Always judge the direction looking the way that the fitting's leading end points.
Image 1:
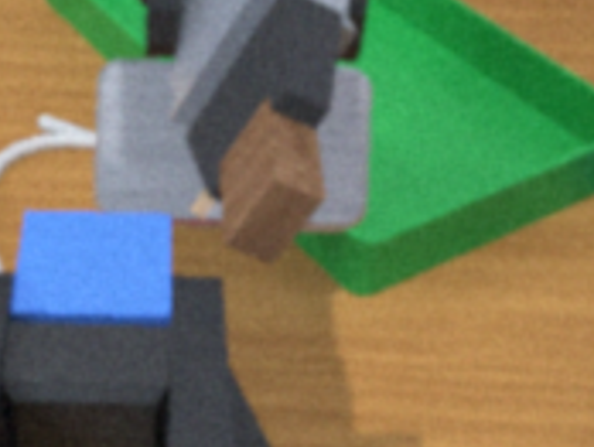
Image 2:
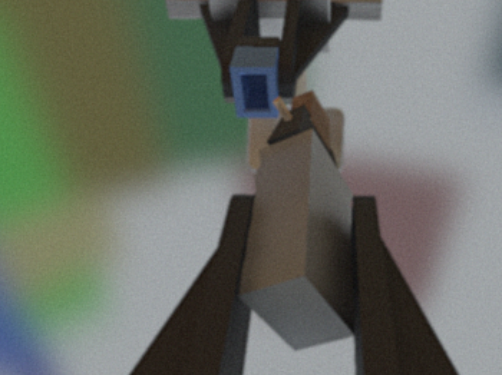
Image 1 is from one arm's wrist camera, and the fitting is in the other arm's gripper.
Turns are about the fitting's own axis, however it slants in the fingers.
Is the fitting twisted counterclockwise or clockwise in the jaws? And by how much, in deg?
26.4 degrees counterclockwise

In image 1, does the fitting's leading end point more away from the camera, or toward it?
Toward

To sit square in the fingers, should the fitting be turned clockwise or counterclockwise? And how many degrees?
26.4 degrees clockwise
